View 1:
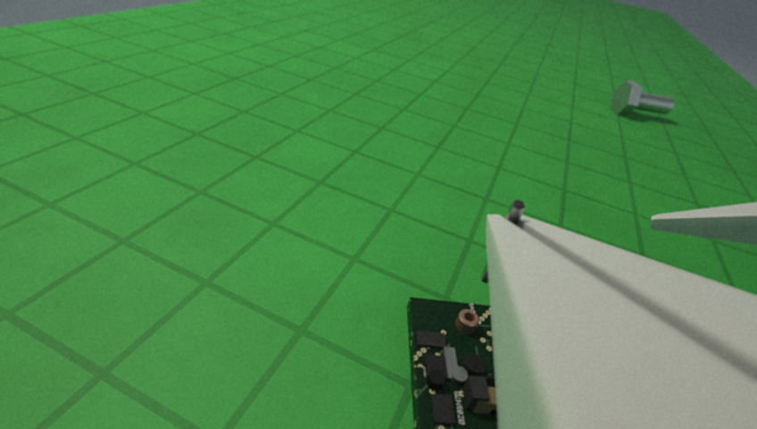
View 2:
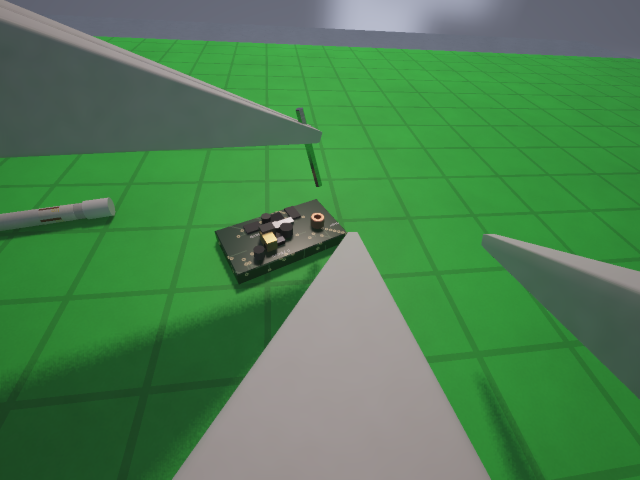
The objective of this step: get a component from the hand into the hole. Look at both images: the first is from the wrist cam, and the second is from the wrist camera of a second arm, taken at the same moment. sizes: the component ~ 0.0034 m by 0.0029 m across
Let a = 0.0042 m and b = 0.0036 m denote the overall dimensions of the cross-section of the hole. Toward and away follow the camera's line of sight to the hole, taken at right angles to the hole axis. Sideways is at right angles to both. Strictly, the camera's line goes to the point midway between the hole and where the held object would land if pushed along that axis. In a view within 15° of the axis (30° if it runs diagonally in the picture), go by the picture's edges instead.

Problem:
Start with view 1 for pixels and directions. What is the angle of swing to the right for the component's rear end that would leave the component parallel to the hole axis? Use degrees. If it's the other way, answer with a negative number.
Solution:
1
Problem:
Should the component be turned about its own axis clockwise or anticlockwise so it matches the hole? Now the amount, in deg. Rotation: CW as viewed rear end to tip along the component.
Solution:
Unclear from this view: probably between 21 deg clockwise and 11 deg anticlockwise. I'd look again from closer, or from another side.
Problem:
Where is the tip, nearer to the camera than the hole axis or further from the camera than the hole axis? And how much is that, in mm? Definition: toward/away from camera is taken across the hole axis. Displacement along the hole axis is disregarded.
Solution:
Nearer, 0.4 mm
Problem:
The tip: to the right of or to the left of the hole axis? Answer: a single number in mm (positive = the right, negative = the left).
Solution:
-0.4
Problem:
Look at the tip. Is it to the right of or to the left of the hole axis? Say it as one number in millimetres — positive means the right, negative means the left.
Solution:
-0.4
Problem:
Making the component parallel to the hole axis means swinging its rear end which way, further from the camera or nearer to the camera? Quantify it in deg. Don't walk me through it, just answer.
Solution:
Further, 15 deg
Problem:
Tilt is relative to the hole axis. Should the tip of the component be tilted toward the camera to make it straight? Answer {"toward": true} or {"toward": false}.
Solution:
{"toward": true}
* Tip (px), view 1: [485, 279]
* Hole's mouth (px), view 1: [469, 316]
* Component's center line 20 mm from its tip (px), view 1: [501, 242]
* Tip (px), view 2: [319, 185]
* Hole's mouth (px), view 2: [317, 216]
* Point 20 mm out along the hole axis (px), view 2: [320, 184]
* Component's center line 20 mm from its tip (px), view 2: [309, 146]
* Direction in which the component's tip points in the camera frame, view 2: [0.20, 0.70, 0.68]
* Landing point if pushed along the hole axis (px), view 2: [317, 216]
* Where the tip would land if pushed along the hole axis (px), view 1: [468, 317]
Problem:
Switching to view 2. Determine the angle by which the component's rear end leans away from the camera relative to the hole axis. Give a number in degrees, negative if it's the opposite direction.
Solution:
-1
